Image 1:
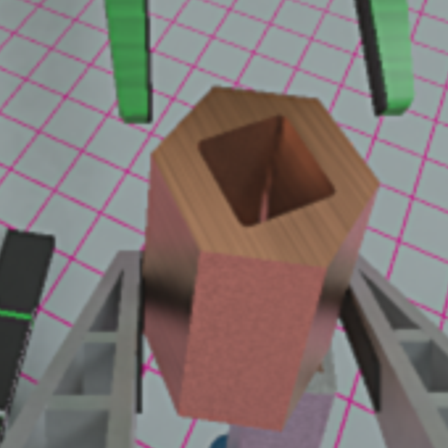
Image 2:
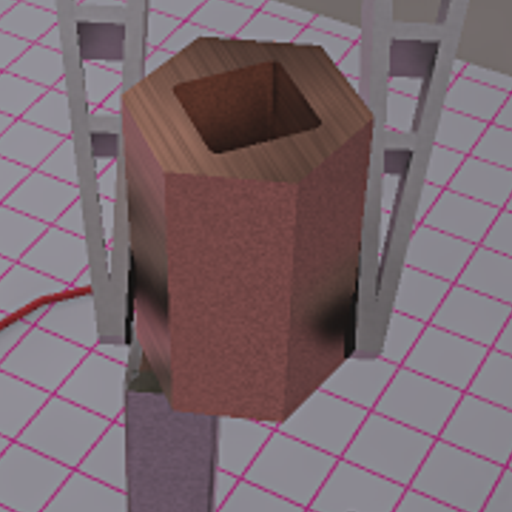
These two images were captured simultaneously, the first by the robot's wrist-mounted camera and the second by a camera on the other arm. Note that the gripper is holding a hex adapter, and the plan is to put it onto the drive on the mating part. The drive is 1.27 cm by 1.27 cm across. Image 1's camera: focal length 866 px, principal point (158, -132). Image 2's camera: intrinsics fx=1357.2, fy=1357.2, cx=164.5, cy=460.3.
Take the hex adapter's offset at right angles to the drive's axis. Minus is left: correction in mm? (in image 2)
-8.6 mm
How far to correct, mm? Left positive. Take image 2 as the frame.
8.6 mm
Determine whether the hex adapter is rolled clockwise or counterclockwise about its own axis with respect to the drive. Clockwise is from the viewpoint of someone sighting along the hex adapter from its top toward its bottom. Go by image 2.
Counterclockwise
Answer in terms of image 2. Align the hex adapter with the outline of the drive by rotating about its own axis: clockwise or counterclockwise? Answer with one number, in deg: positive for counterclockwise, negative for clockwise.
-26
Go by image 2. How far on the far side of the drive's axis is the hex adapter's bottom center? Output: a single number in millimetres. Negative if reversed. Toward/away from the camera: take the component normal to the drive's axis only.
-0.2
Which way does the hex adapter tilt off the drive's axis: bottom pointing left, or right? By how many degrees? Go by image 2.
2° right
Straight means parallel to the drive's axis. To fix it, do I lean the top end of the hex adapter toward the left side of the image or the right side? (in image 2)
Right side
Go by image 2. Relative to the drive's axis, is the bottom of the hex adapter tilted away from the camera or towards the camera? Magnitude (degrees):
1° away
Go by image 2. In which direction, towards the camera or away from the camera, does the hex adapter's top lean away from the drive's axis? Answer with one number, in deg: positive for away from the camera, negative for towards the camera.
-1
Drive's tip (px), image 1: (291, 340)
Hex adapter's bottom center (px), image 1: (233, 335)
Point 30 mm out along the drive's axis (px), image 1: (315, 220)
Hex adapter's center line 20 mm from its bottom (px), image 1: (247, 257)
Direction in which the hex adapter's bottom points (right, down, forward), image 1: [-0.05, 0.83, 0.56]
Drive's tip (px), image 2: (175, 349)
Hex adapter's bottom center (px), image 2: (240, 349)
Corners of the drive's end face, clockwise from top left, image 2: (141, 318), (217, 324), (211, 381), (131, 375)
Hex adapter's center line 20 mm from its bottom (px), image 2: (243, 235)
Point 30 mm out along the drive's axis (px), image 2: (178, 169)
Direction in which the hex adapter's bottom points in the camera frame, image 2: [0.03, 0.62, 0.78]
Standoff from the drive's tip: 0.8 mm
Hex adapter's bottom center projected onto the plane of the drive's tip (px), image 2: (240, 353)
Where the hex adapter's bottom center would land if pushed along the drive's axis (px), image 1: (232, 338)
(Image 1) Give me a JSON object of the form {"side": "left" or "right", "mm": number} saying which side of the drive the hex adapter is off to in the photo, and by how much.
{"side": "left", "mm": 8.4}
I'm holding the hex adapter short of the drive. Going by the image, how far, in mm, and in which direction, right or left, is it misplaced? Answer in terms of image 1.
8.4 mm, left
